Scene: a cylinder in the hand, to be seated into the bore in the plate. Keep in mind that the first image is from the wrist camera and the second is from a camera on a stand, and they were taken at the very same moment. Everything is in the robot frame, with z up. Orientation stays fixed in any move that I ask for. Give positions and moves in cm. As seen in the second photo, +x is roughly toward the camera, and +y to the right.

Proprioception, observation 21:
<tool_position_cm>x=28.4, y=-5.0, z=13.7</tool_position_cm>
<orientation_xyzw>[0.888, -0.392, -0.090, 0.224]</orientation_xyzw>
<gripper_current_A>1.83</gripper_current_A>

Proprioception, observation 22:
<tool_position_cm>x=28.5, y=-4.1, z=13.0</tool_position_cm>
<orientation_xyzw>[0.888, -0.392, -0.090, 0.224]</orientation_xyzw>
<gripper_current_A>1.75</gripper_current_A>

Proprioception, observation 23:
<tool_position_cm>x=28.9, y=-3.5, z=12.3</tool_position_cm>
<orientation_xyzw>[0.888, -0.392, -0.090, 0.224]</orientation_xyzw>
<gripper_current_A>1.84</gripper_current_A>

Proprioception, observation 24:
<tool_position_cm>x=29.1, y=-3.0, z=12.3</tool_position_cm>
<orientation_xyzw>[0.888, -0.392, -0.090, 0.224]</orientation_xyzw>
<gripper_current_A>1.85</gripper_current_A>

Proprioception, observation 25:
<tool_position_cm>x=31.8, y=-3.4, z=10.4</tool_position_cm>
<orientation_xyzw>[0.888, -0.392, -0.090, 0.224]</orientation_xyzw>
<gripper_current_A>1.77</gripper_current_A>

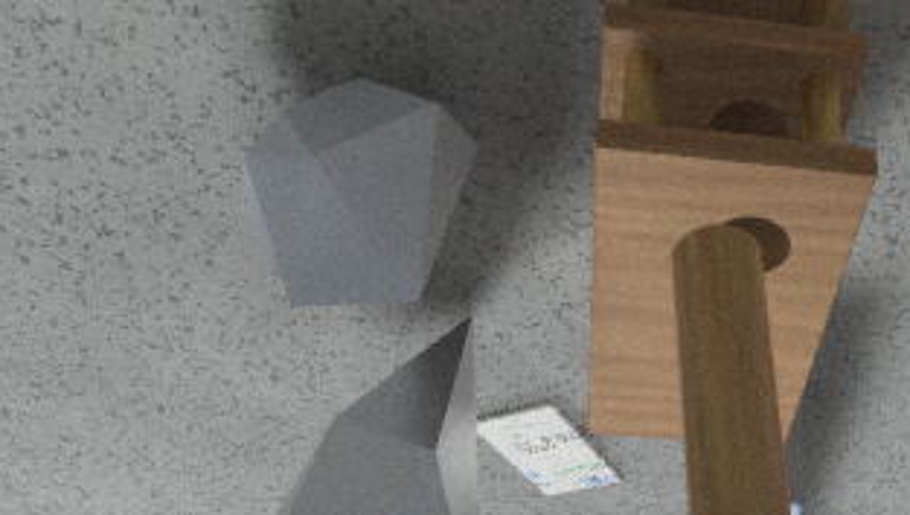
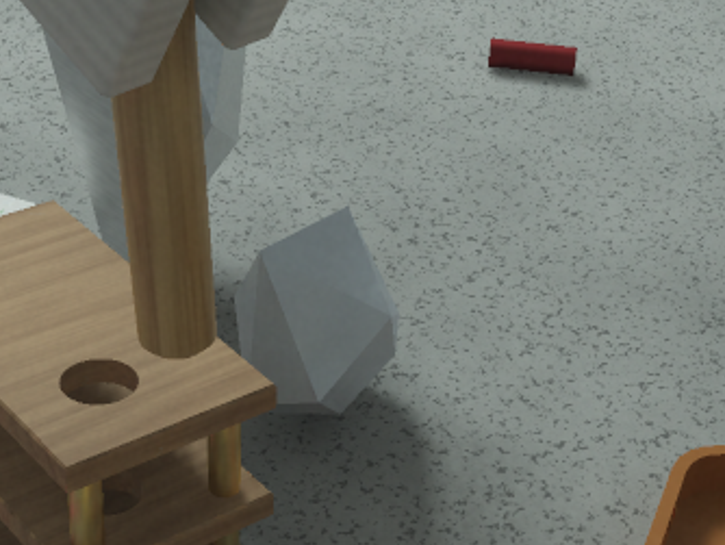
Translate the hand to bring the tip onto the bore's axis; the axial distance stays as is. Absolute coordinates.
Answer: x=31.1, y=-4.5, z=10.4

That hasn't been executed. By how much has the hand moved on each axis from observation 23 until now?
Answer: x=2.9, y=0.1, z=-1.9

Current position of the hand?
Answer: x=31.8, y=-3.4, z=10.4
